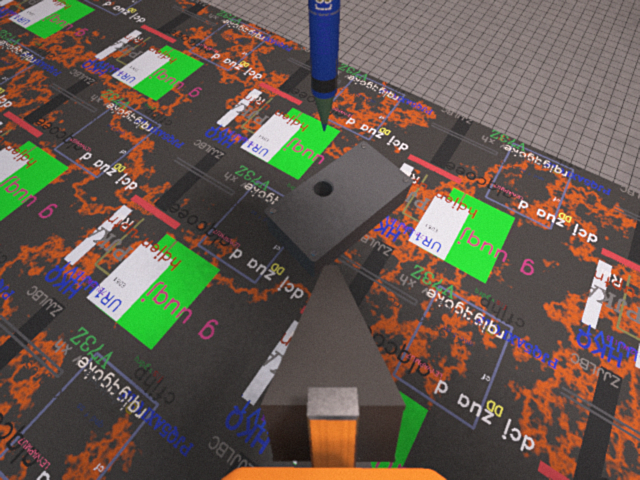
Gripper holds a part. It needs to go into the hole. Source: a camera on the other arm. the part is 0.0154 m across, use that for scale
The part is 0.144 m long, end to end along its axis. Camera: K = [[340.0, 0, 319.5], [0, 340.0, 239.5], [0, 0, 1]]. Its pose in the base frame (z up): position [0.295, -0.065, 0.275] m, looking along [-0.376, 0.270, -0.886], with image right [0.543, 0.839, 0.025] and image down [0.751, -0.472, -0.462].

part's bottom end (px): (324, 130)
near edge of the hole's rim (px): (322, 195)
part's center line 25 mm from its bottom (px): (324, 97)
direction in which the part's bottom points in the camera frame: [0.01, 0.51, 0.86]
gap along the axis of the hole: 64.2 mm
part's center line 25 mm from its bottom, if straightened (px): (325, 99)
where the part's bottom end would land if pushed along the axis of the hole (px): (321, 188)
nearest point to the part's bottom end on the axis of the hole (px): (326, 130)
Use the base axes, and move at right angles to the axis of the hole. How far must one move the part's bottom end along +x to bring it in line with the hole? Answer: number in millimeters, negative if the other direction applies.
0.3
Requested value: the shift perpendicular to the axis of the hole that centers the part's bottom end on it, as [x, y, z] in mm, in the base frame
[0.3, 1.3, 0.0]
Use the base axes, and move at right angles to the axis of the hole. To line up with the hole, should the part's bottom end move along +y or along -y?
+y
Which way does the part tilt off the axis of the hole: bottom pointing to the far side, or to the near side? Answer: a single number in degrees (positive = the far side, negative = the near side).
-3
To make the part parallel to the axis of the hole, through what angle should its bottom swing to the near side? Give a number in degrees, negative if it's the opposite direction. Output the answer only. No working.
-3
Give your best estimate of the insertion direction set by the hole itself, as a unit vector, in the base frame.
[0.00, 0.00, -1.00]
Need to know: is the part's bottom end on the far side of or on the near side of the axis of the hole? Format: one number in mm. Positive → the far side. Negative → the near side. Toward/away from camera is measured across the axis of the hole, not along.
-0.6
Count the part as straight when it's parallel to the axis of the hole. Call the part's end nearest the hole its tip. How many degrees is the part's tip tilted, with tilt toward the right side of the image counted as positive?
2°
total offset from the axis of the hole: 1.4 mm
